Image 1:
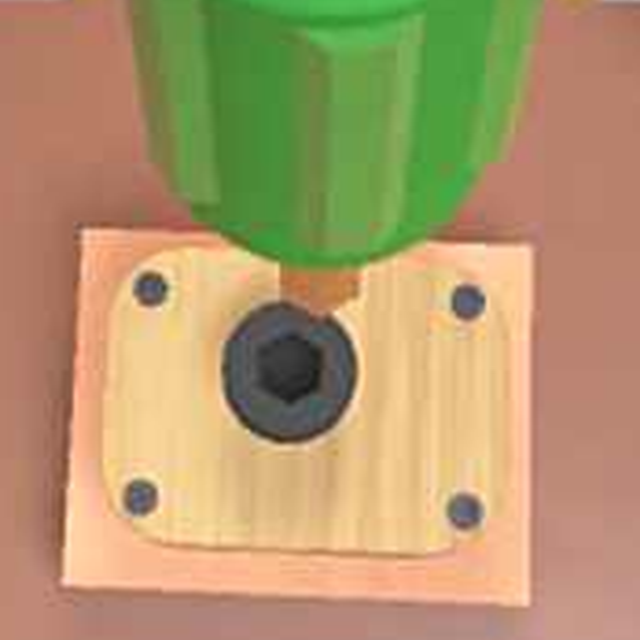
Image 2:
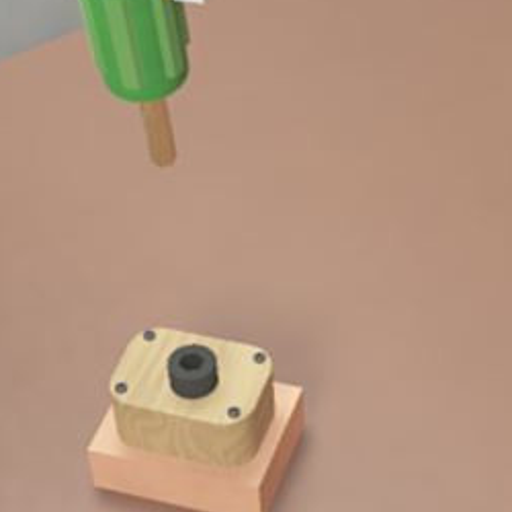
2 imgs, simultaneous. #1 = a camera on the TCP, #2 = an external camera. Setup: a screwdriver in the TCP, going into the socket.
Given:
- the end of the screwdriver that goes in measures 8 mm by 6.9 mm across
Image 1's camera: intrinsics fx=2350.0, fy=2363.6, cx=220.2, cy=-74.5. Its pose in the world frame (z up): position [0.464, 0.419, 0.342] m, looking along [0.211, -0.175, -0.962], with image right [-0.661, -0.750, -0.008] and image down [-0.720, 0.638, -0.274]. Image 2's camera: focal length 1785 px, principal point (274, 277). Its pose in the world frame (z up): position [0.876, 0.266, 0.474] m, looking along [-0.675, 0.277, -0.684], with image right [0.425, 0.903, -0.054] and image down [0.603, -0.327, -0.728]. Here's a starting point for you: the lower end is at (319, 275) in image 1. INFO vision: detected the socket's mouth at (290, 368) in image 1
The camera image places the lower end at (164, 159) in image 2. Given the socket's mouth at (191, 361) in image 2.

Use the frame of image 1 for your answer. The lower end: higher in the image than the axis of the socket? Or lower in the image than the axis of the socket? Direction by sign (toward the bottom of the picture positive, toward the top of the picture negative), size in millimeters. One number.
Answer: 0.0

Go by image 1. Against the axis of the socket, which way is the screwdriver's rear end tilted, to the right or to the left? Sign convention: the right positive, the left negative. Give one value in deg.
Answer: -1

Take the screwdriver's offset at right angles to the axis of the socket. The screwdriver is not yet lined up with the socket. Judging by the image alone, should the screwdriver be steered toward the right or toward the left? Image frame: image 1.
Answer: Toward the left

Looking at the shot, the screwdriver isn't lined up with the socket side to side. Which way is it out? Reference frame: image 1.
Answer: Right

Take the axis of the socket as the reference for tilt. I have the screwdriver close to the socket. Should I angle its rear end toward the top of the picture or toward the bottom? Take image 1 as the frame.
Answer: Bottom

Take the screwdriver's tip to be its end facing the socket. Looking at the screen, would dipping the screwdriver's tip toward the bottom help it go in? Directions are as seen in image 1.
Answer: No

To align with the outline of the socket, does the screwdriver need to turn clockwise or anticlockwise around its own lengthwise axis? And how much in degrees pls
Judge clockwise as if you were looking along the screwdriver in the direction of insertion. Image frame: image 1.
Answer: 2° clockwise
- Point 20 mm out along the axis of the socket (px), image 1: (293, 352)
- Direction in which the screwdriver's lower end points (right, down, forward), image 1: [0.03, 0.45, 0.89]
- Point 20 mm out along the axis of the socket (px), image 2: (186, 317)
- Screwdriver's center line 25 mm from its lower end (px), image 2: (152, 103)
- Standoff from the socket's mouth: 86.1 mm
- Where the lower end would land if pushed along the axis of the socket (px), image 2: (189, 360)
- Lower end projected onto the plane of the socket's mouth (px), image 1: (296, 368)
